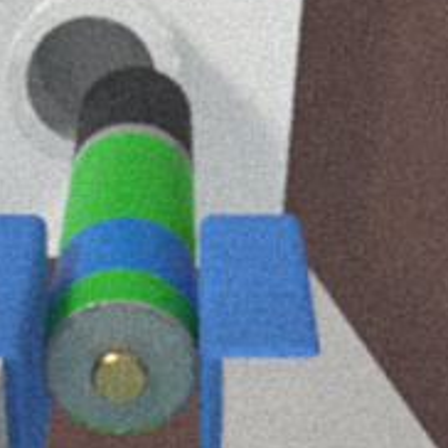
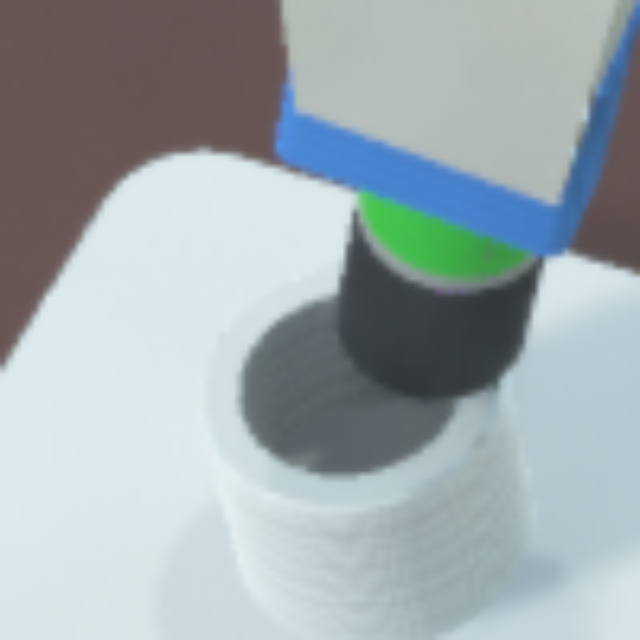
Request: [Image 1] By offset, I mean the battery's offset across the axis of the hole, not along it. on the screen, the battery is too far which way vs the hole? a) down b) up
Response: a

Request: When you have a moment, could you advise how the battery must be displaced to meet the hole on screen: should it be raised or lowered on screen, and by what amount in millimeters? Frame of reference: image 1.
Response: Raised, 4.3 mm

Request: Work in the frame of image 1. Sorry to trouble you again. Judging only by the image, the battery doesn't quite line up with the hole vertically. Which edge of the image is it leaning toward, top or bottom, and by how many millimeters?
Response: Bottom, 4.3 mm

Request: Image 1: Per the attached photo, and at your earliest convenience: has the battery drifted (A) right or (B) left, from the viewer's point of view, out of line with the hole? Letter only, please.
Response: A

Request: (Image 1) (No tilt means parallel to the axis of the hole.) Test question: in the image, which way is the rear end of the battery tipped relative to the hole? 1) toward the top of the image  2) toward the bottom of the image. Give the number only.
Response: 2

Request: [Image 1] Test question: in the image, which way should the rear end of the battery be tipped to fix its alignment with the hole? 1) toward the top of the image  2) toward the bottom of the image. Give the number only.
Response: 1

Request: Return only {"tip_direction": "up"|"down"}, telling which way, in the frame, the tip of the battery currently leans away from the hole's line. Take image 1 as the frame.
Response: {"tip_direction": "up"}
